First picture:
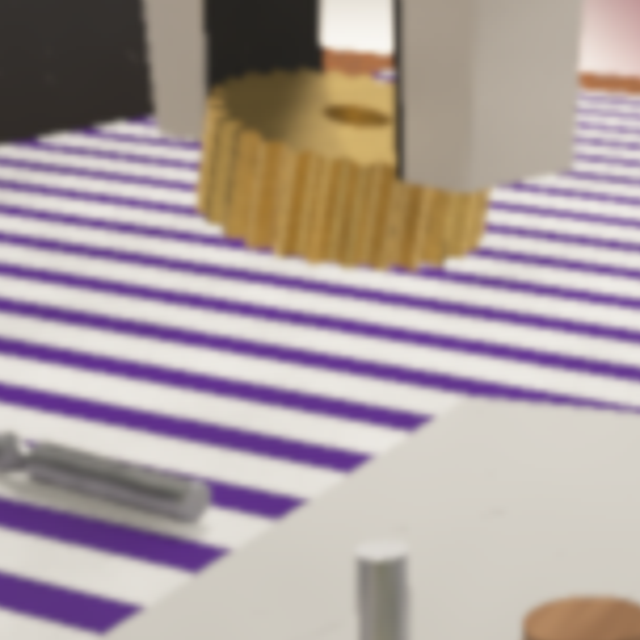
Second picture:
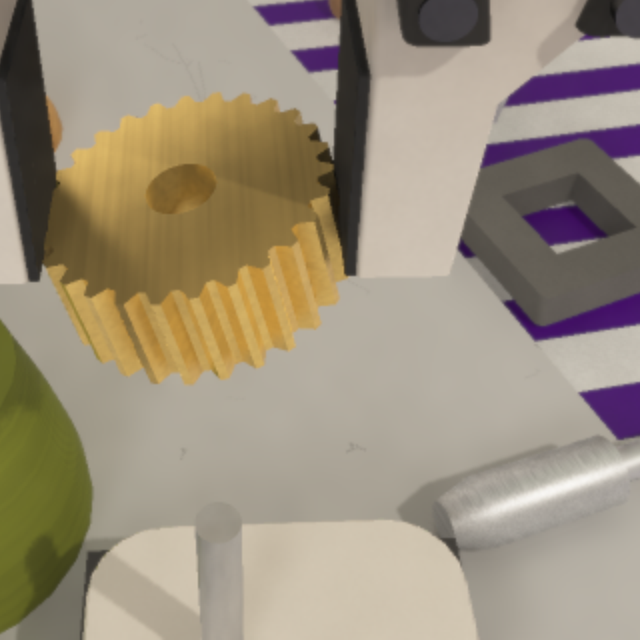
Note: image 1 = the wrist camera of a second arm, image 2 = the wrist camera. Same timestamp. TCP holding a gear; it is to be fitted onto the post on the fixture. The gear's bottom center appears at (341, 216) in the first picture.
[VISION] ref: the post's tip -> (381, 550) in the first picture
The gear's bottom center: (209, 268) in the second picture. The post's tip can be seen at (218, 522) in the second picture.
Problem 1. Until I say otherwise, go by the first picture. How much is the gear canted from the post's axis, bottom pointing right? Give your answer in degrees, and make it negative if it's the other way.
-9
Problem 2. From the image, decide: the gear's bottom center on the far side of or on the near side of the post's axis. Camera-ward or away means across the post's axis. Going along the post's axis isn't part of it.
near side
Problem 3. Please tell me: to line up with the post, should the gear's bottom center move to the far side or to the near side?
far side
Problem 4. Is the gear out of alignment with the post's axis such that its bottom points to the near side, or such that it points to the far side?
far side
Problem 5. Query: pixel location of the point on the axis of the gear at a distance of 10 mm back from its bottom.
(354, 129)
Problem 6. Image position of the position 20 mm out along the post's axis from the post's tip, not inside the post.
(377, 379)
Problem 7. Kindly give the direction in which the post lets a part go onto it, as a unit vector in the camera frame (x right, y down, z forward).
[-0.02, 0.98, 0.19]
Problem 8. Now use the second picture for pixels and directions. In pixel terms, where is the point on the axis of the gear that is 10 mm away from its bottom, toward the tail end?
(184, 199)
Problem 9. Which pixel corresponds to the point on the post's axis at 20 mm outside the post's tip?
(214, 419)
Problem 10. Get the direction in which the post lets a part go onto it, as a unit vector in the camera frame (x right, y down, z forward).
[0.01, 0.79, 0.62]
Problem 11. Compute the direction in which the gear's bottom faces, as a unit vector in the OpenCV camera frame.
[0.23, 0.75, 0.63]
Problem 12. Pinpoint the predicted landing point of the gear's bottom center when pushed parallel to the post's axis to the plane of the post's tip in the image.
(217, 492)
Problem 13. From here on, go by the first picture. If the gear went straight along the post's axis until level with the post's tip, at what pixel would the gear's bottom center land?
(351, 561)
